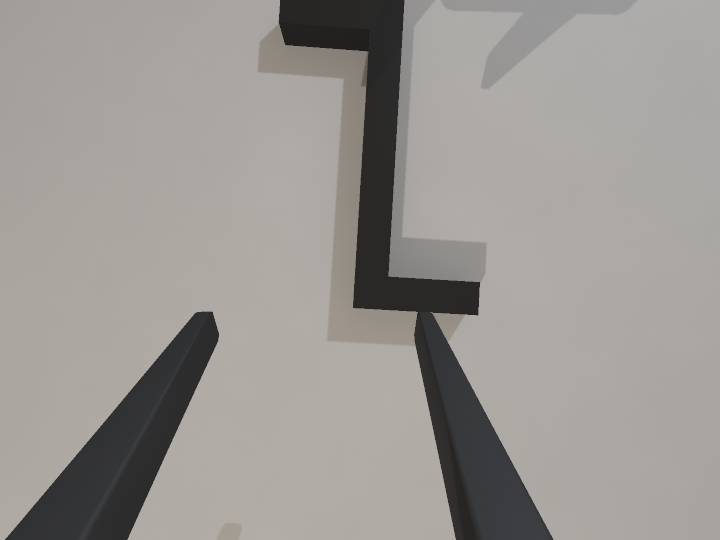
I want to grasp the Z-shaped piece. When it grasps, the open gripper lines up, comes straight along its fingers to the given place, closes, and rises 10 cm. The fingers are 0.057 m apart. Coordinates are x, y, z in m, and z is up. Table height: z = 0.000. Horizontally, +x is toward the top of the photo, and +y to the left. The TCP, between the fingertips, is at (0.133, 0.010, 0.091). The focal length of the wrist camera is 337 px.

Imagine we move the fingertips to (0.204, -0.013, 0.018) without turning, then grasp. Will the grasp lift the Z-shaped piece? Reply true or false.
true
